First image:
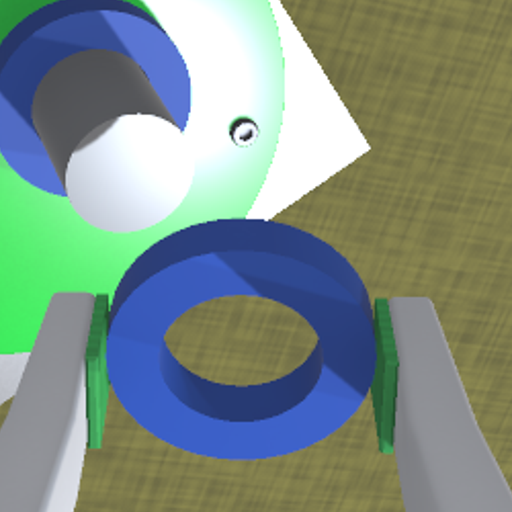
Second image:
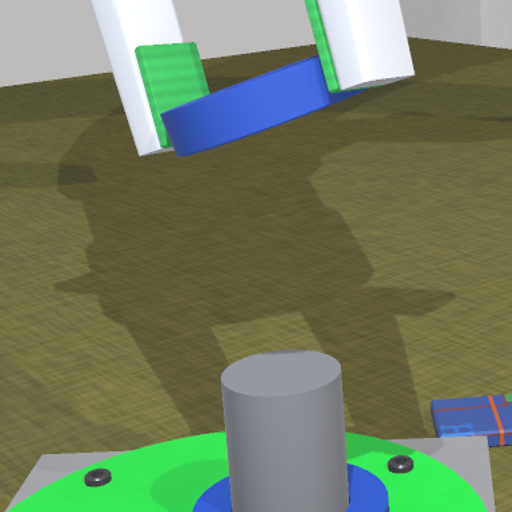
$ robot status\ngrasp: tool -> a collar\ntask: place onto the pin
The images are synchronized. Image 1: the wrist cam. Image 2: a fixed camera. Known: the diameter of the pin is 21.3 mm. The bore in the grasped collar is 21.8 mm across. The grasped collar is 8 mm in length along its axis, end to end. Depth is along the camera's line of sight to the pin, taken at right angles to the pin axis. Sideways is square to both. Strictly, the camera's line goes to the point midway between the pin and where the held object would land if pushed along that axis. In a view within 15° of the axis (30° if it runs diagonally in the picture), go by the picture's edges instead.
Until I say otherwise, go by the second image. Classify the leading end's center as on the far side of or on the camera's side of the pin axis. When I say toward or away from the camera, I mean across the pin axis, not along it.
camera's side
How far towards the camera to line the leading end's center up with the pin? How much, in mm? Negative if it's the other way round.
-2
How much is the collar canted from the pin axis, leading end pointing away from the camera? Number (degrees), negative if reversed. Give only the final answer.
-8
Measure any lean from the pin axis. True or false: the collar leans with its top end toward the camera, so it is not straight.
False
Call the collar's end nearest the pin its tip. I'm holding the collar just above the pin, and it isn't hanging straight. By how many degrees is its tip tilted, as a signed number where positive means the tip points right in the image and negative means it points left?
17°
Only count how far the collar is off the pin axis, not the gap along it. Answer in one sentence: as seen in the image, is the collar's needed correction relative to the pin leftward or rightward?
Its needed correction is leftward.
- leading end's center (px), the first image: (241, 325)
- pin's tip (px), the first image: (130, 174)
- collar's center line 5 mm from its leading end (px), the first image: (240, 348)
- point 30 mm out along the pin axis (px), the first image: (182, 268)
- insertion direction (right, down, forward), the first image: [-0.29, -0.48, 0.83]
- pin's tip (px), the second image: (281, 372)
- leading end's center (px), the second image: (279, 118)
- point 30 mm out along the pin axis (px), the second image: (269, 210)
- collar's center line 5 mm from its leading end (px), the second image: (268, 90)
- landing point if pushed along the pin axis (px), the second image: (297, 375)
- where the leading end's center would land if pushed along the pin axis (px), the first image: (152, 172)
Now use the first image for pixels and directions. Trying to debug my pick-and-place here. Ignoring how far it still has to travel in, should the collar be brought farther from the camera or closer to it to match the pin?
Closer
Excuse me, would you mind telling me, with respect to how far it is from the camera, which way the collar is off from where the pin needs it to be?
Too far from the camera
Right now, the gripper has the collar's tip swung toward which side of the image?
Right
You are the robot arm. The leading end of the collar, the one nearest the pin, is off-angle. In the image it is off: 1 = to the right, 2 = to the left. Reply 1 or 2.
1
